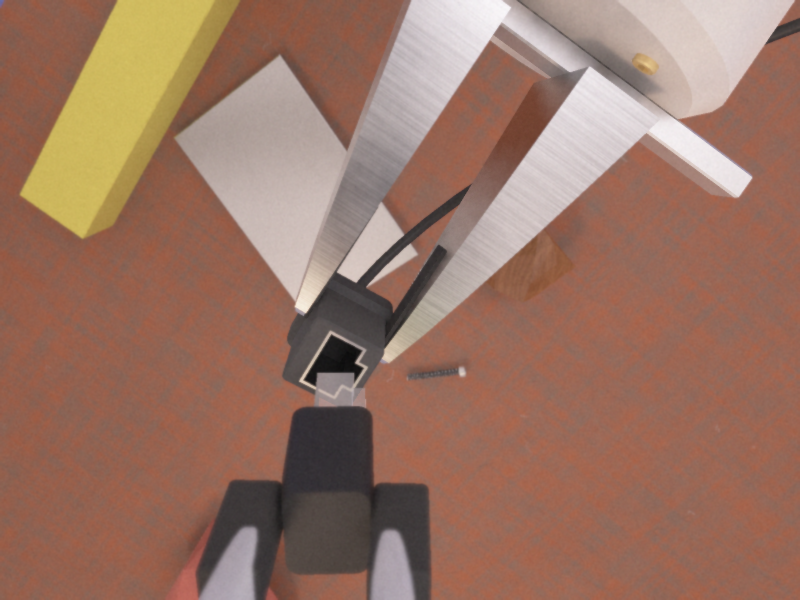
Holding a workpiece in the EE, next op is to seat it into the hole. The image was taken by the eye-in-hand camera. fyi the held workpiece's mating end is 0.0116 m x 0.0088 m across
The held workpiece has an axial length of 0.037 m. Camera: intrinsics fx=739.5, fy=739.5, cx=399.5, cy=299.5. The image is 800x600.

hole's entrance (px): (332,365)
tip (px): (336,398)
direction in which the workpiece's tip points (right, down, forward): [-0.04, -0.41, 0.91]
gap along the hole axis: 12 mm
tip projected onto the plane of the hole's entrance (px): (341,369)

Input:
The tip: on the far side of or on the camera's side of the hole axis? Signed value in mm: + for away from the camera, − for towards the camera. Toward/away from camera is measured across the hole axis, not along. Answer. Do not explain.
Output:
1

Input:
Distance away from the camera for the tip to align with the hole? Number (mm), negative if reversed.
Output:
-1

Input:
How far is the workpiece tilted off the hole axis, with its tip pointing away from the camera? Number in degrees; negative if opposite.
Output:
-1

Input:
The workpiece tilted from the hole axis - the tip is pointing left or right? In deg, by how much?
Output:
left, 3 deg

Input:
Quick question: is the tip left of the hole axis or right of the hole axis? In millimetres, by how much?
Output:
right, 2 mm

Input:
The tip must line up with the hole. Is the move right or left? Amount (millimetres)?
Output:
left, 2 mm

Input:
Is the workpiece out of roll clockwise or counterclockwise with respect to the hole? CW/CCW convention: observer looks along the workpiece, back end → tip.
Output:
counterclockwise
